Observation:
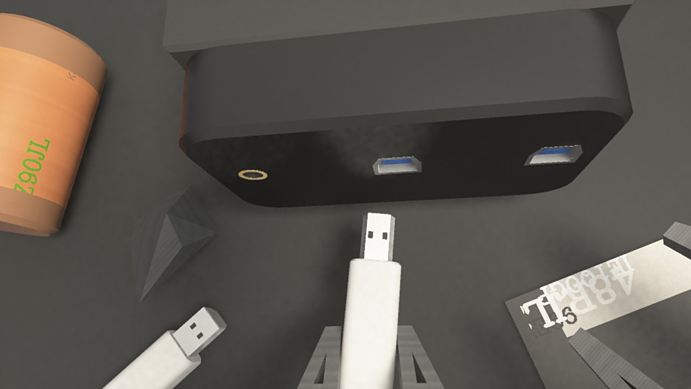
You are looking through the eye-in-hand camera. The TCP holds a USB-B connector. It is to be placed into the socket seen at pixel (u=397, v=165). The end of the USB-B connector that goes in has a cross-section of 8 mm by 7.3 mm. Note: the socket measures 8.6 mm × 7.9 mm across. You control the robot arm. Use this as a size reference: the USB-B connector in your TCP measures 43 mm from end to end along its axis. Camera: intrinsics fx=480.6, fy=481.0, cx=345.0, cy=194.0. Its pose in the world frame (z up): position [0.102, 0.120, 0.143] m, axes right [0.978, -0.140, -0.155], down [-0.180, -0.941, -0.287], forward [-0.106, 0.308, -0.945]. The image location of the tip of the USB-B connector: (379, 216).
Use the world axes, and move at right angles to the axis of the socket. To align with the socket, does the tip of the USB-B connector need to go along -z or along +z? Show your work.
Move right ≈ 4.6 mm, along [0.99, -0.13, -0.06]
Move farther from the camera ≈ -18.8 mm, along [-0.06, 0.01, -1.00]
z: 4.6 × -0.06 + -18.8 × -1.0 = 18.5 mm
Final answer: +z
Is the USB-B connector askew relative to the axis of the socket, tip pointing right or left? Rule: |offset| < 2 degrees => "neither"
right
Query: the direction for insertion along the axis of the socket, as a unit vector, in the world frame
[0.13, 0.99, 0.00]
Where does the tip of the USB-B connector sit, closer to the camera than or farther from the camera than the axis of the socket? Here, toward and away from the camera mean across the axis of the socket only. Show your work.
Tip at (379, 216), socket at (397, 165)
Gap along the axis ≈ 6.7 mm
Pushed straight in, it lands at (378, 191)
Its miss has a component of 25.1 px farther from the camera
Scale that way ≈ 1.33 px/mm
Offset = 25.1 / 1.33 = 18.9 mm
Final answer: farther
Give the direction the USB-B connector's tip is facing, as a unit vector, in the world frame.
[0.23, 0.97, -0.04]
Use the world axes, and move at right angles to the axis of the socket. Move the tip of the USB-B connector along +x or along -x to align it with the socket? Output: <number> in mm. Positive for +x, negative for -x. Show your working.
Move right ≈ 4.6 mm, along [0.99, -0.13, -0.06]
Move farther from the camera ≈ -18.8 mm, along [-0.06, 0.01, -1.00]
x: 4.6 × 0.99 + -18.8 × -0.06 = 5.7 mm
Final answer: 5.7
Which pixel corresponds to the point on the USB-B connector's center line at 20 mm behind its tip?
(372, 296)
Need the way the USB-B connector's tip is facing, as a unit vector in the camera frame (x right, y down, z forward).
[0.10, -0.95, 0.31]
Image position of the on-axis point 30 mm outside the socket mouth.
(403, 305)
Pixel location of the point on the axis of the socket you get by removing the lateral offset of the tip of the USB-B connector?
(398, 194)
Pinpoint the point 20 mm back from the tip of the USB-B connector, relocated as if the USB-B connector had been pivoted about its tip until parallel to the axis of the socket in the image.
(381, 296)
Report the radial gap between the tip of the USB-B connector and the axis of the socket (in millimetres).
19.4
